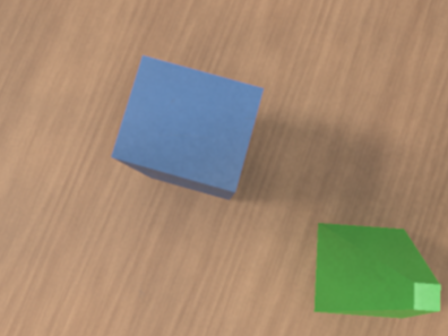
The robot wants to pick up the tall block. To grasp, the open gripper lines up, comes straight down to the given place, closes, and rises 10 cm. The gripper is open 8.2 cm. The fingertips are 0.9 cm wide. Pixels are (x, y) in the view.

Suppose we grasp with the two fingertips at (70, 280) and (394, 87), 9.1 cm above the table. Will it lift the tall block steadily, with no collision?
No.
